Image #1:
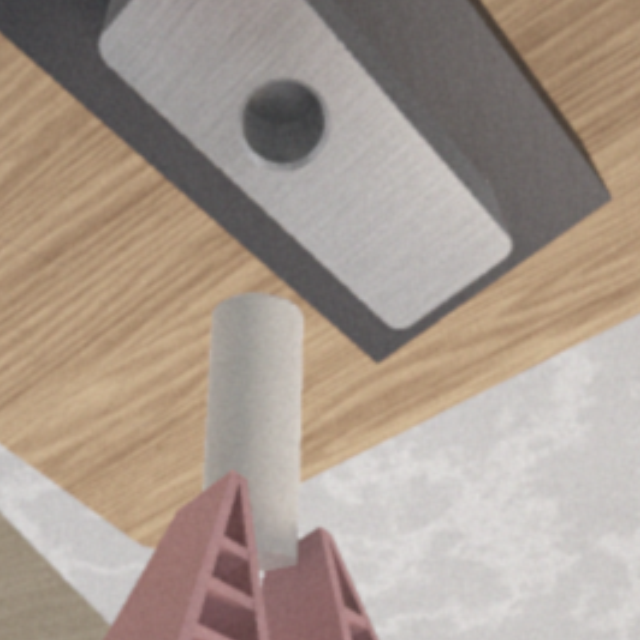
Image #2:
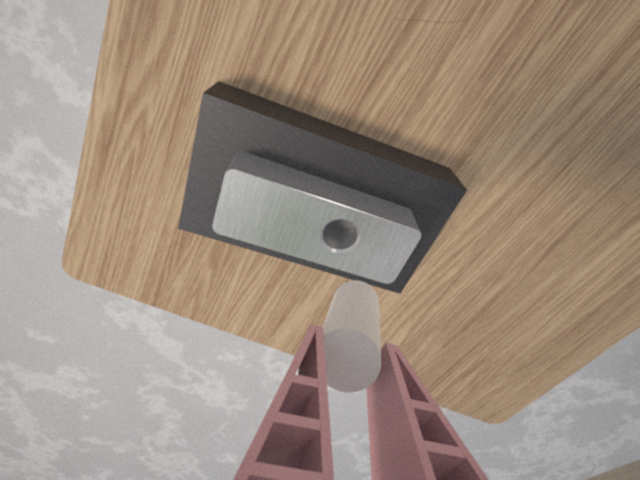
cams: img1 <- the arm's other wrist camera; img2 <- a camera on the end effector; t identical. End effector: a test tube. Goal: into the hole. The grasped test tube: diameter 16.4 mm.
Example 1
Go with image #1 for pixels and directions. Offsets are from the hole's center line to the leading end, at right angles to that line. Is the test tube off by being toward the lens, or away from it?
Away from the lens, 6 mm.
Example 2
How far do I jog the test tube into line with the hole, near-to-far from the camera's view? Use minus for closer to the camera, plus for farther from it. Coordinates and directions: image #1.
-6 mm
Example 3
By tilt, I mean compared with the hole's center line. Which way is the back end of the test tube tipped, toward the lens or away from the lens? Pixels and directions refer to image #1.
Away from the lens
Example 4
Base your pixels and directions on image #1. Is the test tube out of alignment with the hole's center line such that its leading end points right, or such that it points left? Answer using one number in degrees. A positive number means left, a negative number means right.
-4
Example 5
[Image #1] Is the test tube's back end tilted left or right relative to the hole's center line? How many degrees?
Left, 4°
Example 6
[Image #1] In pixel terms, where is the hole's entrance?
(283, 126)
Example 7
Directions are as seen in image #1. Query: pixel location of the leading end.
(257, 313)
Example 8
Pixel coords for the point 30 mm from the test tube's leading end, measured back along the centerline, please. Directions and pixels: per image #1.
(251, 471)
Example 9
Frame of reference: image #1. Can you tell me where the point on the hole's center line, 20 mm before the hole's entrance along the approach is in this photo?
(286, 172)
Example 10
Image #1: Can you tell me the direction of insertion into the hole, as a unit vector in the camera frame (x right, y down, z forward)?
[-0.02, -0.76, 0.65]
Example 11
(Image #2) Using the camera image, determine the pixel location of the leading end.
(355, 301)
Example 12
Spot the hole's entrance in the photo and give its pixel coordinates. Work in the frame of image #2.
(340, 236)
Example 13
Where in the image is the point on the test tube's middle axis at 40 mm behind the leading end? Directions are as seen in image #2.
(348, 350)
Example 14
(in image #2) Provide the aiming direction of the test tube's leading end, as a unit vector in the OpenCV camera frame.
[0.14, -0.14, 0.98]
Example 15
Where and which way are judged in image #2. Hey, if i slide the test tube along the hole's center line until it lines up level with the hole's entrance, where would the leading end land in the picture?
(346, 221)
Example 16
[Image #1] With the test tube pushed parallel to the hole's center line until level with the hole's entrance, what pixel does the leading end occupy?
(255, 156)
